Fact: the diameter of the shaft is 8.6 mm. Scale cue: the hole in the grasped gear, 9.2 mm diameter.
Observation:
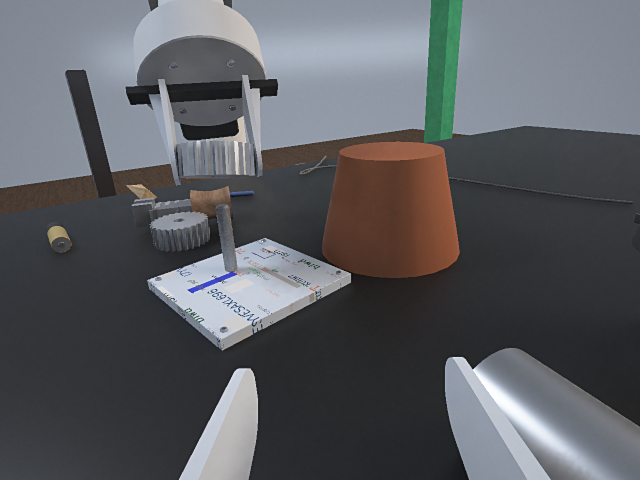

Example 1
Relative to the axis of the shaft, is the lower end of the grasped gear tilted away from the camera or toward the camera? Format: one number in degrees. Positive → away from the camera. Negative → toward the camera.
-15
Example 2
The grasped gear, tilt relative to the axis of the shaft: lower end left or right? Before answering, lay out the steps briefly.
Lower end at (218, 176)
10 mm back along its center line: (217, 160)
If it were straight, that would be at (215, 160)
The difference has a component of 1.5 px right
At about 1.68 px/mm, that's 1.5 / 1.68 = 0.9 mm
Its top leans asin(0.9 / 10) = 5° that way, so its lower end points left
=> Left
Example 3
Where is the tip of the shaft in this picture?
(222, 205)
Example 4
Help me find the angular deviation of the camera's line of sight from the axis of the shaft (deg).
74 degrees
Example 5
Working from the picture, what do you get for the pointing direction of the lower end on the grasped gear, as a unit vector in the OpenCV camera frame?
[0.03, 0.99, 0.11]
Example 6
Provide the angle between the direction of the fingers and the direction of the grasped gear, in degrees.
28 degrees
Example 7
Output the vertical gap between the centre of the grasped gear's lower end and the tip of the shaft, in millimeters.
18.7 mm
